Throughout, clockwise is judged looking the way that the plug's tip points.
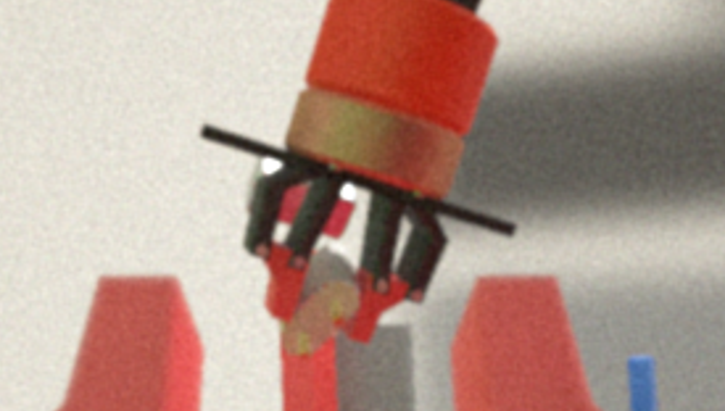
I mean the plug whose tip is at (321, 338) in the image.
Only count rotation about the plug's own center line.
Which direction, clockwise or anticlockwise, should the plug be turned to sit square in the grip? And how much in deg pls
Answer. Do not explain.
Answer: 22° clockwise

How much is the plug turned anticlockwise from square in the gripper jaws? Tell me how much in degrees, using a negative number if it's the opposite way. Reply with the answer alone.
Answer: 22
